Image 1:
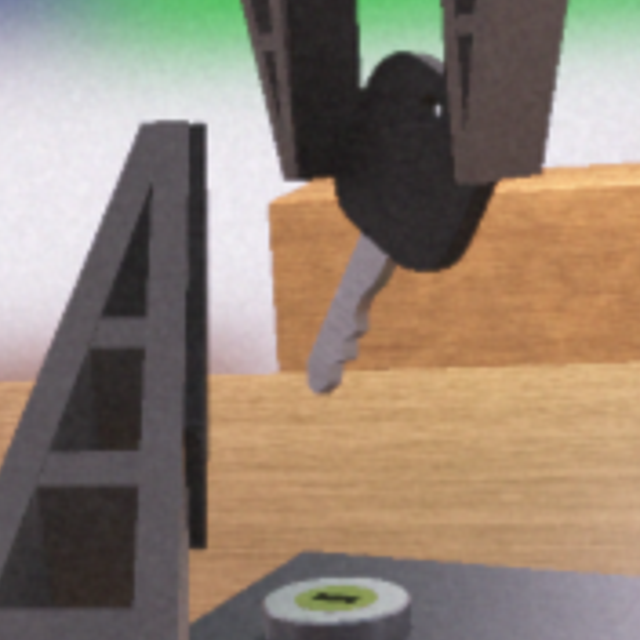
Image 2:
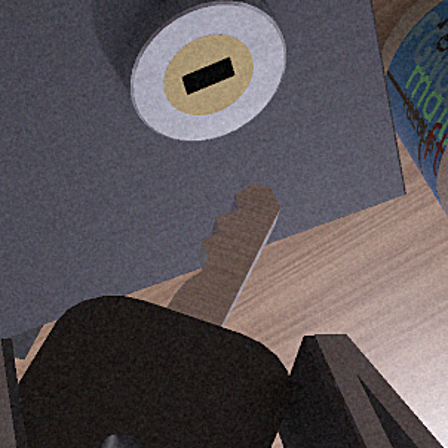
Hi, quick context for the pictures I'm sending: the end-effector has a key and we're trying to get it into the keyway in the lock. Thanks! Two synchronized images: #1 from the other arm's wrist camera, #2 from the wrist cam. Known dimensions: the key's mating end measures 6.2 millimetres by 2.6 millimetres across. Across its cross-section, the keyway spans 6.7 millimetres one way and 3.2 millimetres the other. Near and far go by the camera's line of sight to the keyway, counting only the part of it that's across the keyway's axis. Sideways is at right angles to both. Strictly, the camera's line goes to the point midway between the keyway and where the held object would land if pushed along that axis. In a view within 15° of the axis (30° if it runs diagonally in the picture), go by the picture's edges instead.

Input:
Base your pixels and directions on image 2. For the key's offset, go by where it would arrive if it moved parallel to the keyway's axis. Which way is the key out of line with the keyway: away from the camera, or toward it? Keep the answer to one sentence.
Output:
It is out of line toward the camera.

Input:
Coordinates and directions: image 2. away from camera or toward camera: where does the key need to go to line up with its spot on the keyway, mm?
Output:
away from camera, 1.4 mm

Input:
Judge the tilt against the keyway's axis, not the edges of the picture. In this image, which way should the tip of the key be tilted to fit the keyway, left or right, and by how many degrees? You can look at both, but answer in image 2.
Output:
Left, 29 degrees

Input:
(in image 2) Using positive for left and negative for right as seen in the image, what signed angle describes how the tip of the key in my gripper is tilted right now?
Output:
-29°

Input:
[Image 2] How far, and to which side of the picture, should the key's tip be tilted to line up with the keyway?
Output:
29° to the left

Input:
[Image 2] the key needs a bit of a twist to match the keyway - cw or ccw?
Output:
ccw

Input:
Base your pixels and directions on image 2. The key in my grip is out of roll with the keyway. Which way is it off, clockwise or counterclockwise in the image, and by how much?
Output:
Clockwise, by 26°.

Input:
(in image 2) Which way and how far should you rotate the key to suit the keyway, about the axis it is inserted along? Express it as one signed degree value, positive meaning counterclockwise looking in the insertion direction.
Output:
+26°
